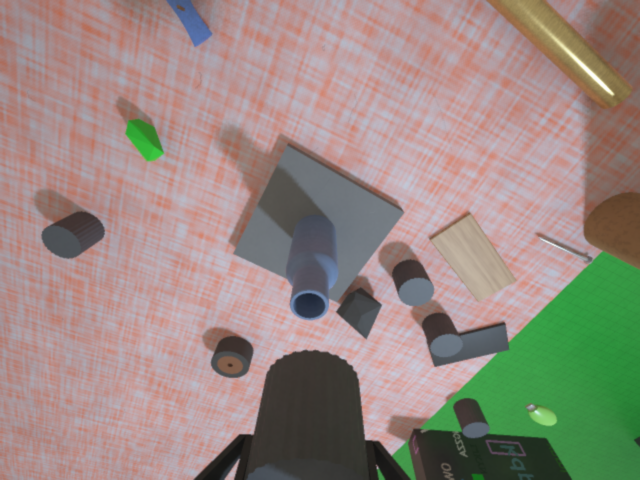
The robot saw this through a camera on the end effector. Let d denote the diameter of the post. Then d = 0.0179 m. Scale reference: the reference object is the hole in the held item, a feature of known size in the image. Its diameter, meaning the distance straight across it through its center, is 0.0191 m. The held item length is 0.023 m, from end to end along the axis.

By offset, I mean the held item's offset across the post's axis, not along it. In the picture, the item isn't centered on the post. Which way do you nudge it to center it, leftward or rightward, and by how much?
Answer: Leftward, 3 mm

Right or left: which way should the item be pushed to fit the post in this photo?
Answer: It should be pushed to the left.

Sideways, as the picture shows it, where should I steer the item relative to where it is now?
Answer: Further left

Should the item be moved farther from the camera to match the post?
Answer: Yes

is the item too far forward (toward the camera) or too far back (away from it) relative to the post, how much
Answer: too far forward, 21 mm
